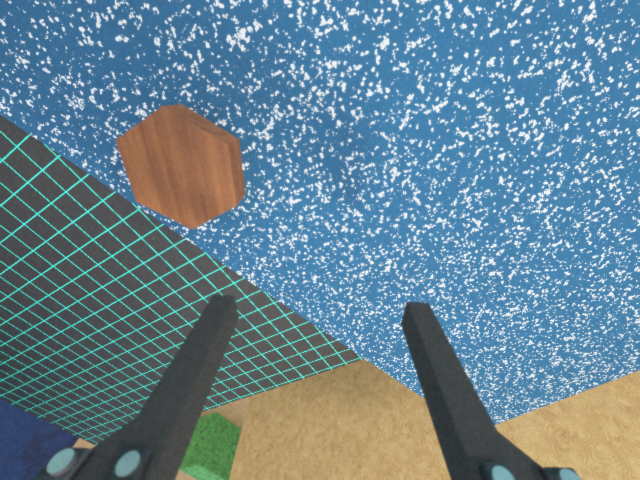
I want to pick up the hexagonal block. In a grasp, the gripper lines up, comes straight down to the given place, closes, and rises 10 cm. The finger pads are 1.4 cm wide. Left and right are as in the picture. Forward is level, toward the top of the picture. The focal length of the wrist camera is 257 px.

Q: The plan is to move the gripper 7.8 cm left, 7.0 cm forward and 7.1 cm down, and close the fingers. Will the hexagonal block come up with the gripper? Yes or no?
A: No

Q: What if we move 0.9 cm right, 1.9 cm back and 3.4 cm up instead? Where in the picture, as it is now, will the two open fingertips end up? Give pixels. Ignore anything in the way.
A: [242, 414] and [444, 422]

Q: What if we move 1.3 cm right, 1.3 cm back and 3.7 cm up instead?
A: [248, 416] and [465, 424]

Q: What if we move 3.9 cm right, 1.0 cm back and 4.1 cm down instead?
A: [325, 271] and [448, 276]

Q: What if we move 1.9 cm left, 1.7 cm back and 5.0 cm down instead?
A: [236, 270] and [349, 274]

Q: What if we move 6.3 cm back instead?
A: [254, 390] and [385, 395]

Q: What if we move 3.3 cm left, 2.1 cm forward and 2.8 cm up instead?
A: [91, 322] and [329, 331]

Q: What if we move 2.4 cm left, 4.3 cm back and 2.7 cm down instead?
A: [222, 327] and [341, 331]

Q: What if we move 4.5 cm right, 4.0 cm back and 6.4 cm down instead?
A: [333, 285] and [434, 289]
